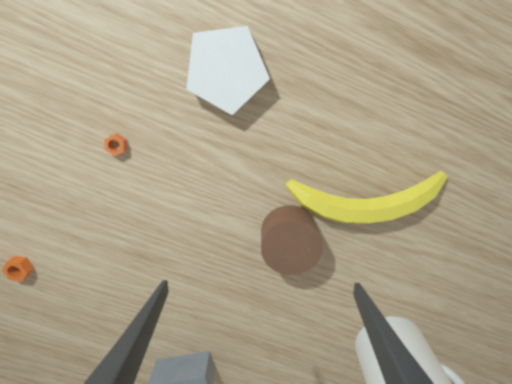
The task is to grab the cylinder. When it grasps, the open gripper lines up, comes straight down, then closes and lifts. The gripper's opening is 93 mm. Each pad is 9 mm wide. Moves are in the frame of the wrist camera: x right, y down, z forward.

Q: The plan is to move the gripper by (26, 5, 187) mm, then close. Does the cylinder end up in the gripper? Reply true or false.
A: true

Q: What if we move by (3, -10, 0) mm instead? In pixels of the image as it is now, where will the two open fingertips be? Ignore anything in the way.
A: (173, 266) and (358, 268)

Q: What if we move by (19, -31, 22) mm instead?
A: (211, 220) and (375, 222)

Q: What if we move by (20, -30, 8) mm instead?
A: (209, 224) and (387, 226)

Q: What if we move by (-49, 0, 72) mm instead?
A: (126, 257) and (255, 258)

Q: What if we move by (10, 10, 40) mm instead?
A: (201, 283) and (351, 285)

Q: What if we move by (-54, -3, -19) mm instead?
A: (36, 290) and (244, 293)

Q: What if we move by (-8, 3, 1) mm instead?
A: (153, 290) and (337, 293)

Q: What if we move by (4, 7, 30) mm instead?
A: (188, 283) and (345, 285)
